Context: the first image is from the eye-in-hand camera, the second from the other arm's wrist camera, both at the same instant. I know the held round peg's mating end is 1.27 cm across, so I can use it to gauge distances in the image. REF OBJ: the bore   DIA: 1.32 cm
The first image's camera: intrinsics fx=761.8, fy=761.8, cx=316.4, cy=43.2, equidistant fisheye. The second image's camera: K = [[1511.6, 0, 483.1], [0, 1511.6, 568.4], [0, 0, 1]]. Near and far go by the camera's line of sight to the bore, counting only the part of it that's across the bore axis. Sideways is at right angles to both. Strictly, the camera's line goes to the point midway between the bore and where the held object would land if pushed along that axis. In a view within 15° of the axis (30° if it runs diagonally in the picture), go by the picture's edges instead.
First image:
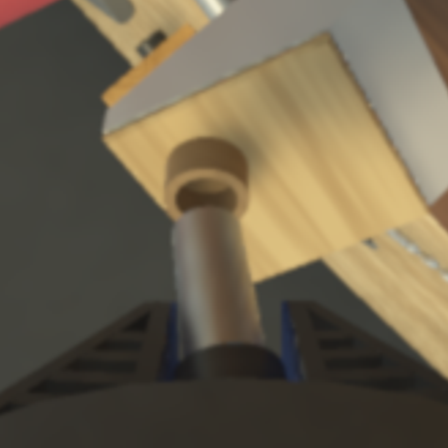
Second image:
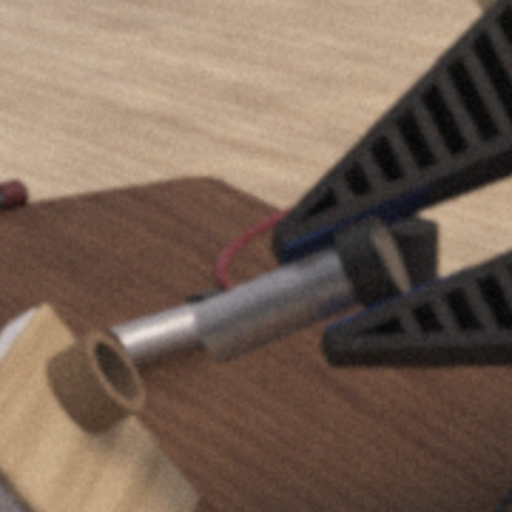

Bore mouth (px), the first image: (206, 200)
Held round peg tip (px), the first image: (207, 232)
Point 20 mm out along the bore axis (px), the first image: (205, 275)
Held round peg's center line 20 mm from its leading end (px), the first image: (219, 316)
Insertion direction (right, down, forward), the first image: [-0.09, -0.55, 0.83]
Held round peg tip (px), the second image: (209, 334)
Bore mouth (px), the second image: (116, 371)
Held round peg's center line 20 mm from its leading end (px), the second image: (298, 296)
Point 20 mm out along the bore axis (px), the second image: (198, 322)
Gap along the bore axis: 18 mm
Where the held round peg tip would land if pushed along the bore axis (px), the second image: (139, 376)
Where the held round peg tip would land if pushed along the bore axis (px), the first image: (208, 167)
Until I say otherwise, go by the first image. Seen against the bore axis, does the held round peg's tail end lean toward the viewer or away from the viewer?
Toward
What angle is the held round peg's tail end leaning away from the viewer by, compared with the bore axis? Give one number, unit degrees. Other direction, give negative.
-4.3
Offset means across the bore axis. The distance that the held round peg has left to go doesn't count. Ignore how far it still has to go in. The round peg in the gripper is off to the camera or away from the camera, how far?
To the camera, 9 mm.
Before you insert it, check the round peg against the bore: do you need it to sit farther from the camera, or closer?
Farther
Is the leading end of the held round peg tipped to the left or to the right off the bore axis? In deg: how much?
5.9° left
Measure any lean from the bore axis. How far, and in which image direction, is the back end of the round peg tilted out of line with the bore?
5.9° to the right
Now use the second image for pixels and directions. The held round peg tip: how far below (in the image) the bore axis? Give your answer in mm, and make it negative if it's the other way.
3
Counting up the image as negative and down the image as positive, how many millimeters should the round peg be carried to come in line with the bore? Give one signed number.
-3 mm
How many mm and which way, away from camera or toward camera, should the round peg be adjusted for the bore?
9 mm toward the camera.
